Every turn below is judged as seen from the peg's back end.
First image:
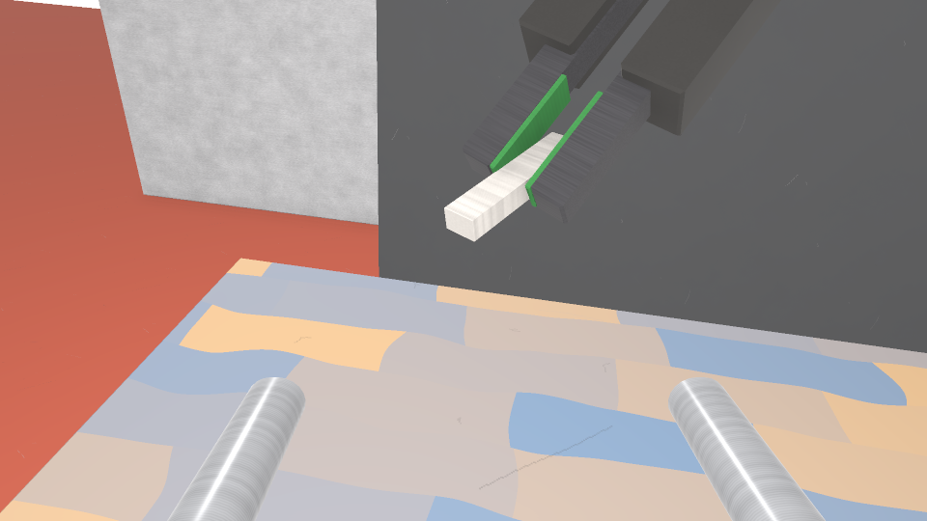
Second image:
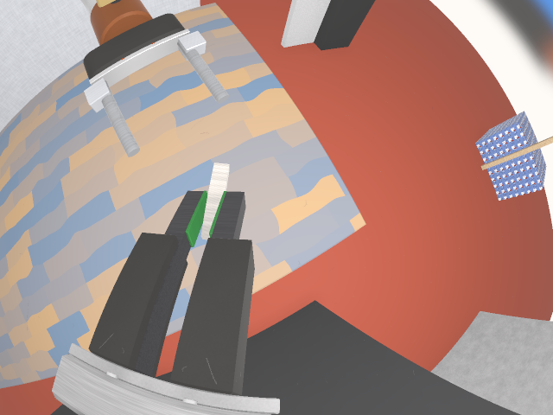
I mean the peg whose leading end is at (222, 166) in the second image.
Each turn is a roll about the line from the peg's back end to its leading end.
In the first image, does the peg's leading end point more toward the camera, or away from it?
Toward
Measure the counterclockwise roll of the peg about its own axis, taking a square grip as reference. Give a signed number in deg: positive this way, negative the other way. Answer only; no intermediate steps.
-10
